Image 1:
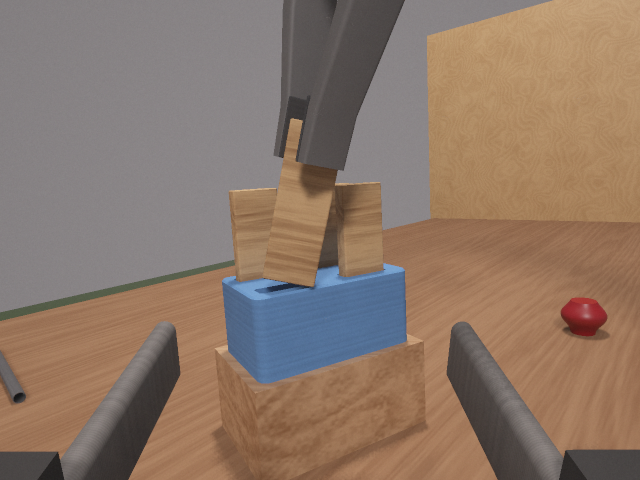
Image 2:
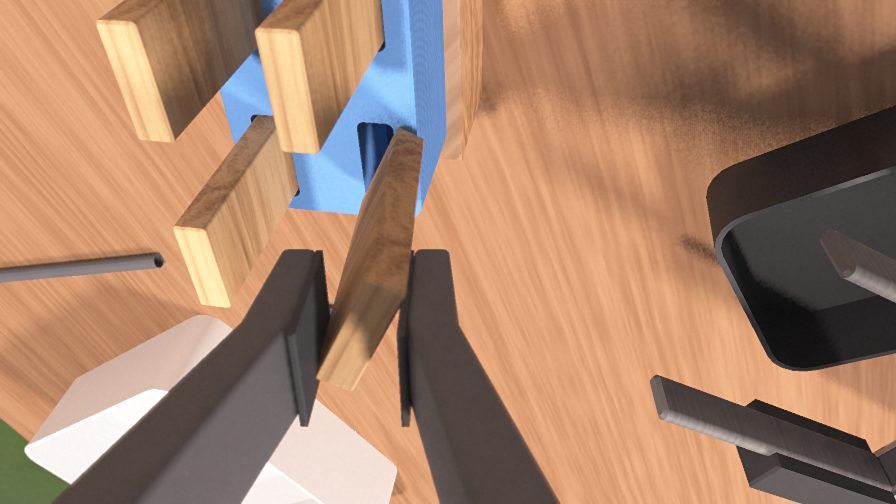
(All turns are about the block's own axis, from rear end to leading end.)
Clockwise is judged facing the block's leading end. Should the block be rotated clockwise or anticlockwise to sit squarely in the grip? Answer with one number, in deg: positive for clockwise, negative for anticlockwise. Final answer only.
27
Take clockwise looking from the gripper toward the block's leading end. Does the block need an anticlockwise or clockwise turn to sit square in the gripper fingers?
anticlockwise
